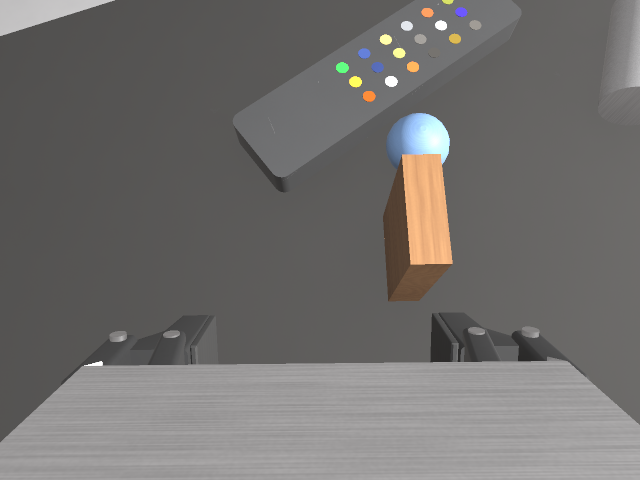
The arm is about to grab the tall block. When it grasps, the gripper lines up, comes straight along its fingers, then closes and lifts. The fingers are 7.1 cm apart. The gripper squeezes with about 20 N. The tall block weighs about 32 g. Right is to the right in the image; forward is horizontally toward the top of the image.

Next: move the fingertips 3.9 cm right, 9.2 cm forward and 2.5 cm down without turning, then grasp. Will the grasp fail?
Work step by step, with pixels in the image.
Open fingertips: (331, 140) and (492, 138)
Their height above the table: 5.9 cm
Way in: clear.
The fingers overlap it by 1.8 cm from their tips.
Width at the pads: 1.5 cm
Once gripped, the pads press on it head-on.
Weight: about 32 g
Center of mass: (411, 235)
The pads can hold that.
Answer: No
